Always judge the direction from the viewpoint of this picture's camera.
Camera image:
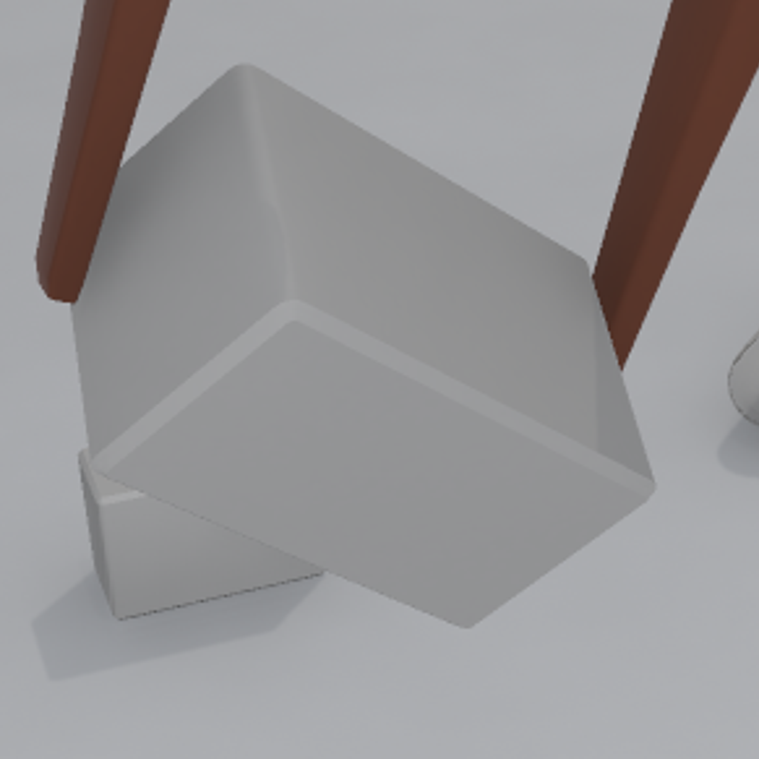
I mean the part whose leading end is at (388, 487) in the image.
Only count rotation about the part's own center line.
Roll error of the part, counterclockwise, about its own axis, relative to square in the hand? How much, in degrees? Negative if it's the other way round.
-20
